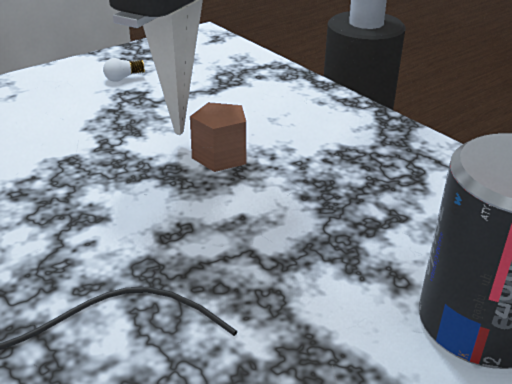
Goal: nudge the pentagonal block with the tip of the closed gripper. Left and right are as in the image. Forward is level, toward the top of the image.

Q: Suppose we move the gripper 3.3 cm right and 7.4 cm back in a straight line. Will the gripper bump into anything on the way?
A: Yes
